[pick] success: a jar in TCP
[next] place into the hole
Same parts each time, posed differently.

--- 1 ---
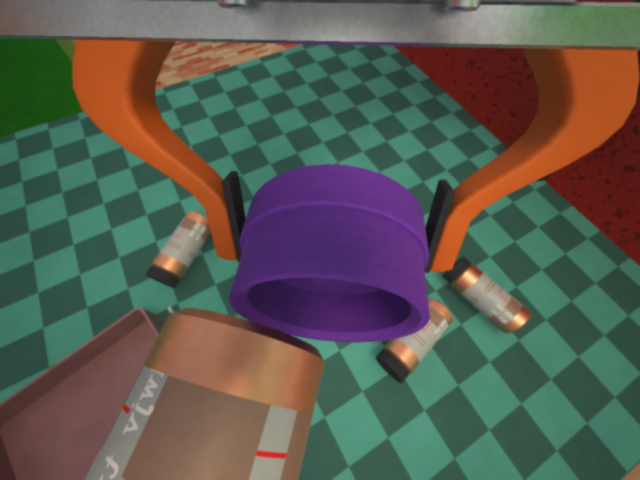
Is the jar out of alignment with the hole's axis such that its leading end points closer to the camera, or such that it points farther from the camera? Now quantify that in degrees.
5° closer
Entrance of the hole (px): x=326, y=317

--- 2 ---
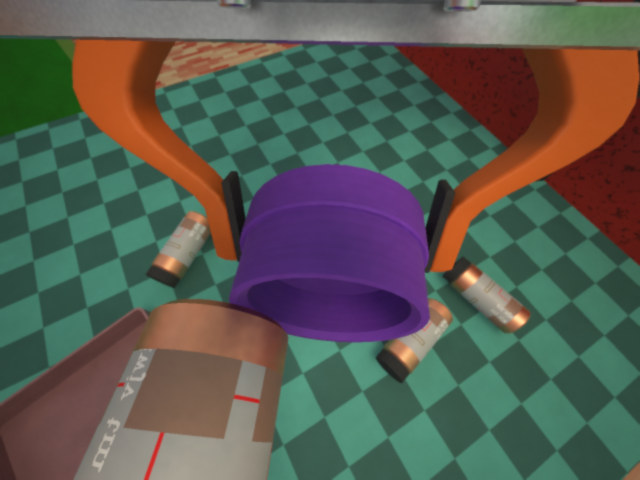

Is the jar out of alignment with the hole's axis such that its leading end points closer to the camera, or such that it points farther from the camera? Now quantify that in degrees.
2° farther
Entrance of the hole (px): x=326, y=317

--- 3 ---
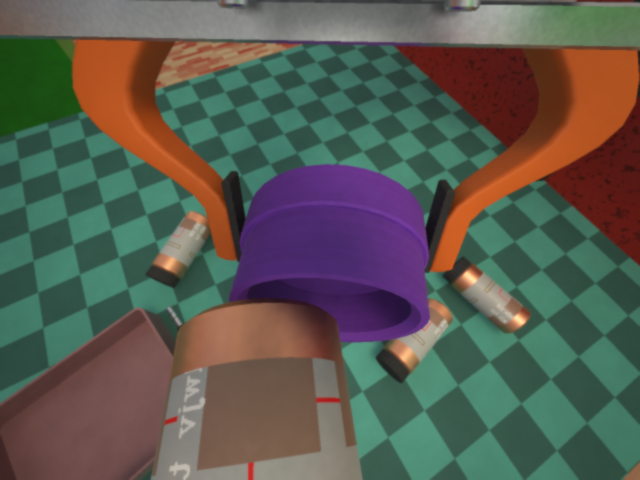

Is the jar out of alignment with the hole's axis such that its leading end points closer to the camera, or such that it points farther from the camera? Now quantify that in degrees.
4° farther
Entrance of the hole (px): x=326, y=317

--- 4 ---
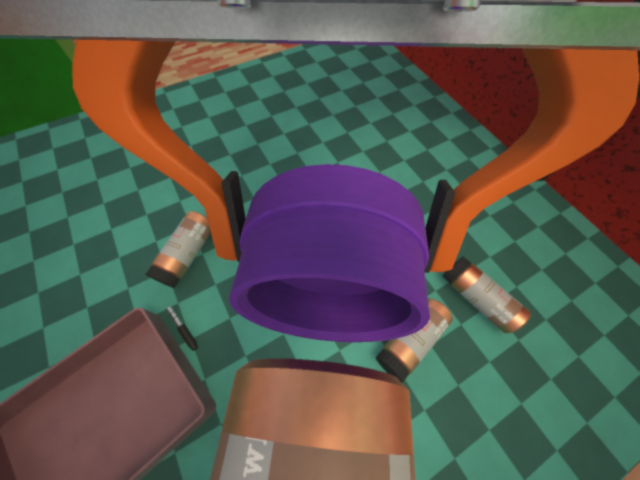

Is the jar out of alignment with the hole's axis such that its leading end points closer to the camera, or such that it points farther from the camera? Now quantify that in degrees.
0°
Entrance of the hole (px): x=326, y=317

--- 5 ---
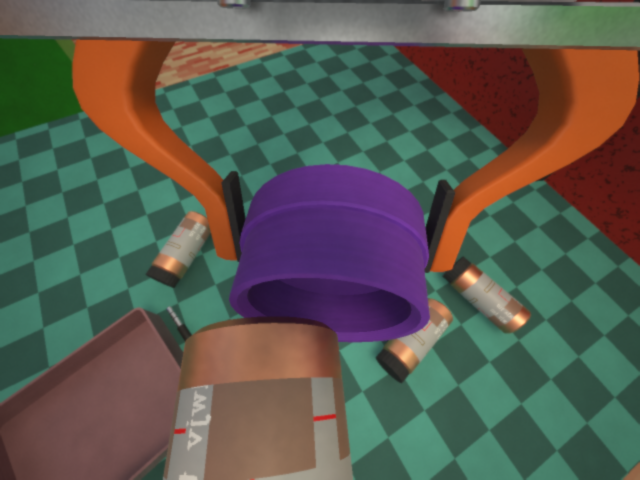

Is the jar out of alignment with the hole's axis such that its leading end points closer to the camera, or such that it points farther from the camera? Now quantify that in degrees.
1° closer
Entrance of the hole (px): x=326, y=317
